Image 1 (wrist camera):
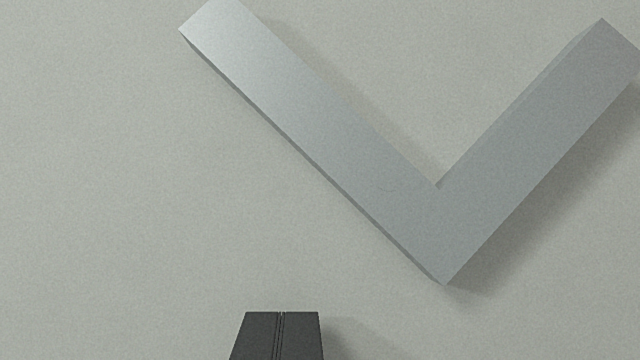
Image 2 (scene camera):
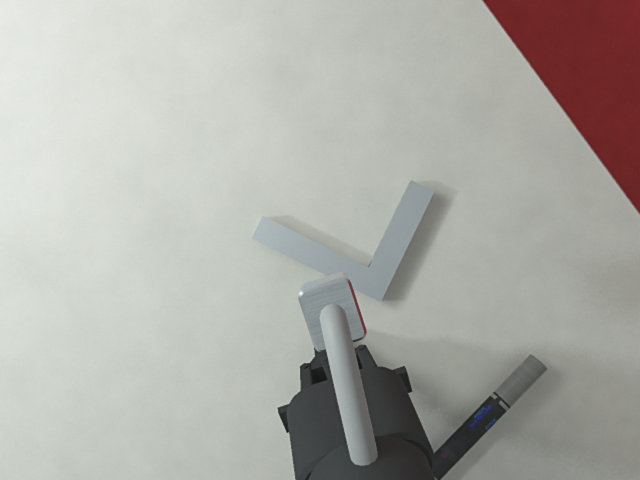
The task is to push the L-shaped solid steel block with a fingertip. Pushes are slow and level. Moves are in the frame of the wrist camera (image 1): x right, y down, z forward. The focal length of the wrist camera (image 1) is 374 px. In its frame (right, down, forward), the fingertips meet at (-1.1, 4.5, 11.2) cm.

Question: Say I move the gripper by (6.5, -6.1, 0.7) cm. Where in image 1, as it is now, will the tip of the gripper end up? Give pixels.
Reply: (487, 129)

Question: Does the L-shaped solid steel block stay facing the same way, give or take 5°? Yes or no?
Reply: No
